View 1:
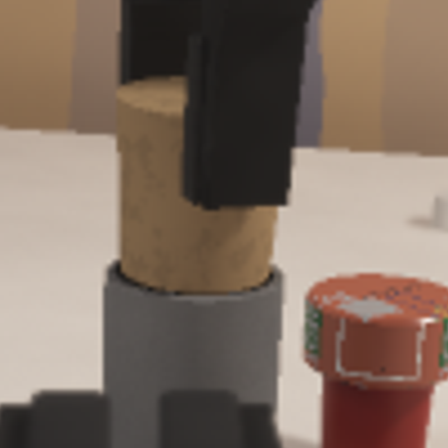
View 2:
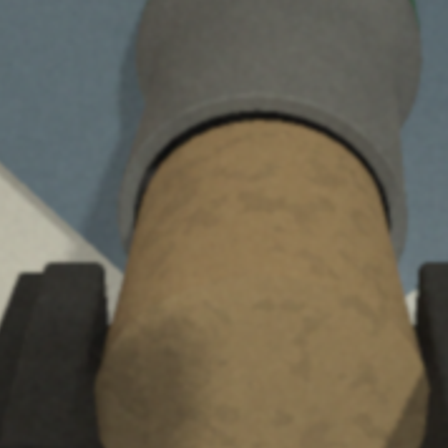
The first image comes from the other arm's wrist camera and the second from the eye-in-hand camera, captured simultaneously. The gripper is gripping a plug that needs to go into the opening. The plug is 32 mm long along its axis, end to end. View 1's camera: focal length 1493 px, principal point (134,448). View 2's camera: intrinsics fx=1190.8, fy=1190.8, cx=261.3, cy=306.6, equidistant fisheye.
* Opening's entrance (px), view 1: (194,272)
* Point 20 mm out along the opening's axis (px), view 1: (198,164)
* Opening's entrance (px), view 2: (261,226)
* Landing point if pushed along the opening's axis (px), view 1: (194,272)
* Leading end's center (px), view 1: (194,267)
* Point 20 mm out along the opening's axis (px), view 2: (250,331)
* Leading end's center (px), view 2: (261,230)
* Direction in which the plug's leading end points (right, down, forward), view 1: [-0.03, 0.90, 0.44]
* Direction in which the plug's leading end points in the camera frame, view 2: [0.00, -0.59, 0.81]
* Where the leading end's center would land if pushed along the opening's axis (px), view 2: (262,226)
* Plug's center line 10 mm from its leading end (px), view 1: (197,215)
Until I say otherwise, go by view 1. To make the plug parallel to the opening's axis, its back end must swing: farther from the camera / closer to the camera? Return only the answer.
Farther
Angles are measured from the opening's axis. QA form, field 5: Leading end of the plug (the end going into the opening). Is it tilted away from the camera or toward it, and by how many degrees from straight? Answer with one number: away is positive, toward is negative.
3°
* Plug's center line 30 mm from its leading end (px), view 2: (261,402)
